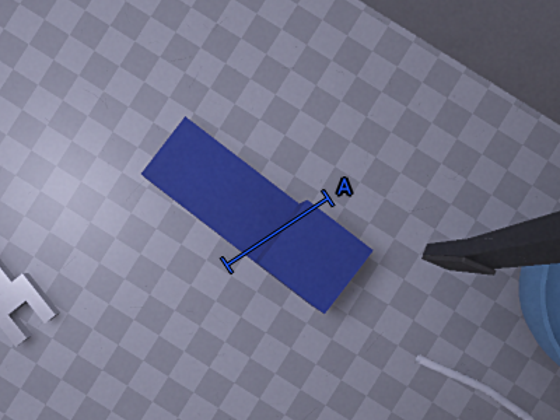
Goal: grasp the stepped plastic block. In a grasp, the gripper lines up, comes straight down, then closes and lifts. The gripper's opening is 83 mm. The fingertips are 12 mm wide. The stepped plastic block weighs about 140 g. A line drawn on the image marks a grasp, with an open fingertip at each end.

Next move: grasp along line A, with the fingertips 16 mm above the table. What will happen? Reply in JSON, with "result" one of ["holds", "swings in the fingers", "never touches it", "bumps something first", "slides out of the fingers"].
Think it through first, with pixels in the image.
Open fingertips: [226, 265] and [328, 198]
Way in: clear.
The fingers overlap it by 21 mm from their tips.
They meet a corner or a slope.
That's too steep for friction to hold.
Answer: {"result": "slides out of the fingers"}
